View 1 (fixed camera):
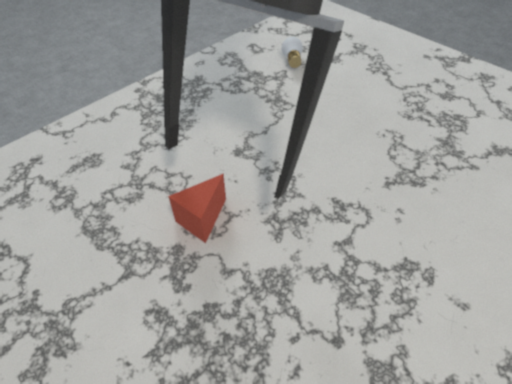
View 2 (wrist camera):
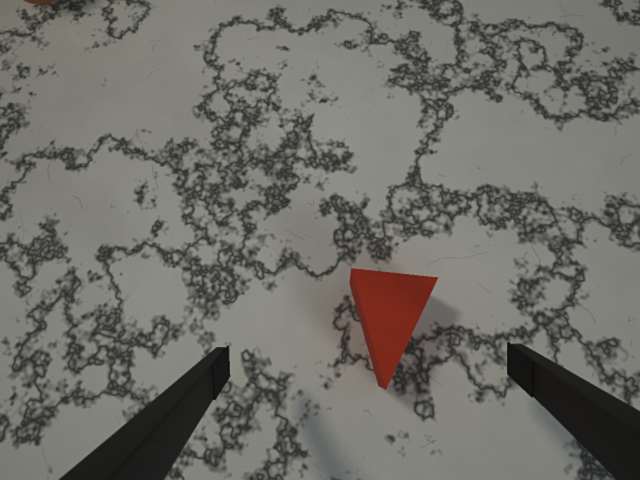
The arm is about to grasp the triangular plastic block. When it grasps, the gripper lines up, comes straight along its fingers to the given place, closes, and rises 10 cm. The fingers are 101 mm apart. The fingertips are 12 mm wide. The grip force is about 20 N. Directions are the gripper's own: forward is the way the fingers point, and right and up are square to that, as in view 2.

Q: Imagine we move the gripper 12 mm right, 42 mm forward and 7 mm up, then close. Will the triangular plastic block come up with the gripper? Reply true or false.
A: true

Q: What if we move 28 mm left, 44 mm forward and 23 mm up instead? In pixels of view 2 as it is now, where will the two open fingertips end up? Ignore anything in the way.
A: (191, 281) and (407, 277)
